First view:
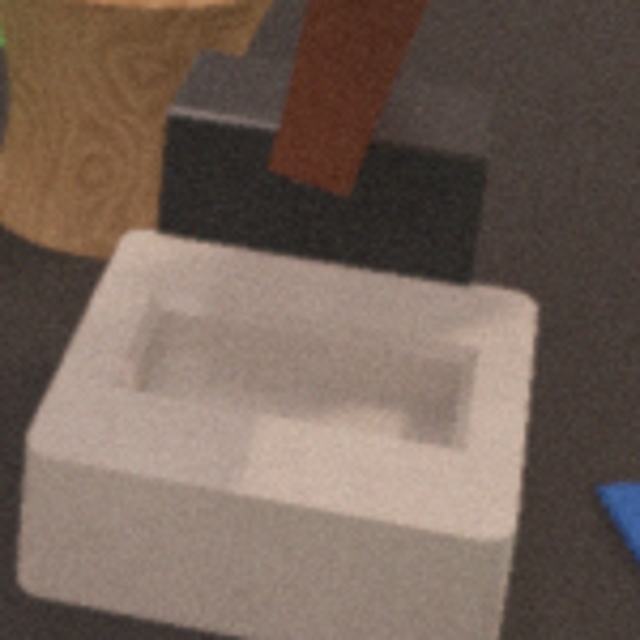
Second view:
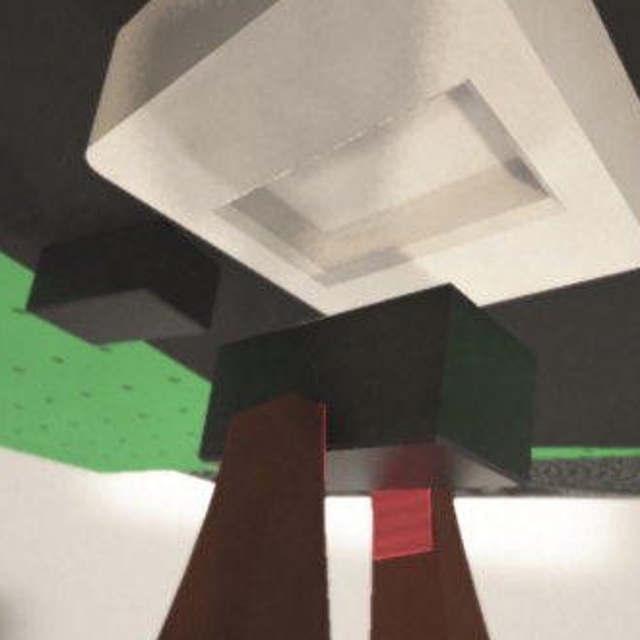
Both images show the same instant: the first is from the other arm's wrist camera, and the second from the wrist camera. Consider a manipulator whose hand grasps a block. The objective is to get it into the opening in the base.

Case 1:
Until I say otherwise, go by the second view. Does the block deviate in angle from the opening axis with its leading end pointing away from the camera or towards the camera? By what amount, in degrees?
0 degrees
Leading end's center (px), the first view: (321, 227)
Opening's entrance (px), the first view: (300, 366)
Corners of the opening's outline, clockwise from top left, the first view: (163, 298), (465, 351), (452, 441), (127, 382)
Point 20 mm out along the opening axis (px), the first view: (314, 247)
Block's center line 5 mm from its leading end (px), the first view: (325, 196)
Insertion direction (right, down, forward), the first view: [-0.07, 0.93, 0.35]
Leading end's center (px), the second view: (368, 347)
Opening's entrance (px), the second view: (378, 210)
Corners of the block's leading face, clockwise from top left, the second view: (225, 344), (450, 281), (530, 350), (316, 388)
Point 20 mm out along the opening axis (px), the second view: (364, 322)
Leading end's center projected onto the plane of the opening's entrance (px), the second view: (385, 213)
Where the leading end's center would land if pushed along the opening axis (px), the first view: (303, 371)
